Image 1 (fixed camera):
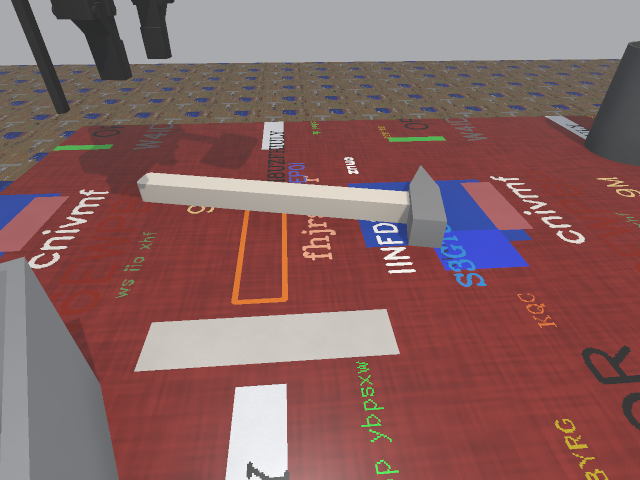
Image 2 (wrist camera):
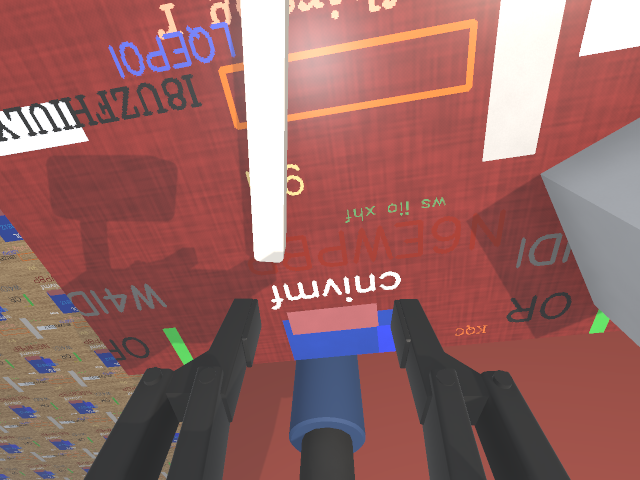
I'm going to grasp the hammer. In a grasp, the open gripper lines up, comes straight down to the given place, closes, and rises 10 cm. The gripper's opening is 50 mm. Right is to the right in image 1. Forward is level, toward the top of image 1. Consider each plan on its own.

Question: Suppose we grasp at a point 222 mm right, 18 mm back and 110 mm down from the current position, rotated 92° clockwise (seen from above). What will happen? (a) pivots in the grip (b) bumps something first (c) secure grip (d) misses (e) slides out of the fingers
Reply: b

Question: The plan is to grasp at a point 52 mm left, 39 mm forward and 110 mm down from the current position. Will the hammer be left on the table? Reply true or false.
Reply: true

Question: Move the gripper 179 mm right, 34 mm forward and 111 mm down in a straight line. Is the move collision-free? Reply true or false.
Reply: false

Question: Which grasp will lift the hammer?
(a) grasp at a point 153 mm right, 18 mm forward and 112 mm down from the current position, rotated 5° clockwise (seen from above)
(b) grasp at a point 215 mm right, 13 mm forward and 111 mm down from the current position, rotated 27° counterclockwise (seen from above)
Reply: (a)

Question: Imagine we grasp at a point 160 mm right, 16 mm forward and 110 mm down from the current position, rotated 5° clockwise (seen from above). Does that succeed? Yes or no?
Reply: Yes

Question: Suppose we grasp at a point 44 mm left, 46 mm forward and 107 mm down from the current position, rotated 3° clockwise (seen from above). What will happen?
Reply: It swings in the fingers, since they grip too far from its center of mass.

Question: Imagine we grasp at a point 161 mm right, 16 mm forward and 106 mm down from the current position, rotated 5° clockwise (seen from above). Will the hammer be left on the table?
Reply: No

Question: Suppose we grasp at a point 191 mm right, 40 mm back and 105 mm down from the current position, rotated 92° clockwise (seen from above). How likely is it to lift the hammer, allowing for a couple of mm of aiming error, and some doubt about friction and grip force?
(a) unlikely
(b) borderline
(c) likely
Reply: a

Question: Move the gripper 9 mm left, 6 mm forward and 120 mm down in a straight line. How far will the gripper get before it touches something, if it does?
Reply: About 102 mm

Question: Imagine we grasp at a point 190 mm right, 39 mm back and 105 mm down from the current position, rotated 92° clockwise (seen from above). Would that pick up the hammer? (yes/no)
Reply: no
